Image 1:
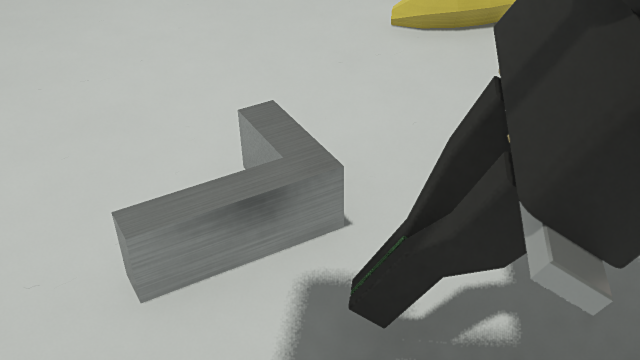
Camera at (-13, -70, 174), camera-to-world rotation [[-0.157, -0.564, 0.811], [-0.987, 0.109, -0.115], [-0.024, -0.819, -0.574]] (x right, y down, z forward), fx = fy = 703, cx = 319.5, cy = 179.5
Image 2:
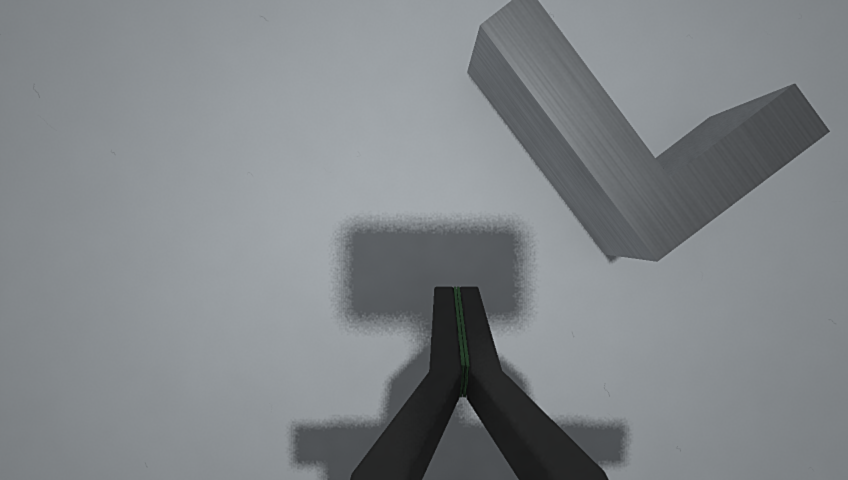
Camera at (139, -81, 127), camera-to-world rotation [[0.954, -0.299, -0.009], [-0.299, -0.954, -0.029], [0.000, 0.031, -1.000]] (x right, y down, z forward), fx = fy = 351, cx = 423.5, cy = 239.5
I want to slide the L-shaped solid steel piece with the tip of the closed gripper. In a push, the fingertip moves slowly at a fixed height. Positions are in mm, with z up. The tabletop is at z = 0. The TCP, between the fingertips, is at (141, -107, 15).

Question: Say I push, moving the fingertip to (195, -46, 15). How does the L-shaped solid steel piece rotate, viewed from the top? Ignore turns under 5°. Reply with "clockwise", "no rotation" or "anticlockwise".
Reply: clockwise

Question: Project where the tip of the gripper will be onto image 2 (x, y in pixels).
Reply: (559, 68)

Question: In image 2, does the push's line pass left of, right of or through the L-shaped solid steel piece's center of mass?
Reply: Left of it

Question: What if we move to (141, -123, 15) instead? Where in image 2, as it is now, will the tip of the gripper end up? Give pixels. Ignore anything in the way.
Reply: (470, 349)

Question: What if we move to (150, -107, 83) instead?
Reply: (570, 391)

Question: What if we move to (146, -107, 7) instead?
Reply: (466, 293)

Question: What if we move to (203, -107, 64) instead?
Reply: (807, 256)

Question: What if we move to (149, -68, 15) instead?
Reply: (443, 179)
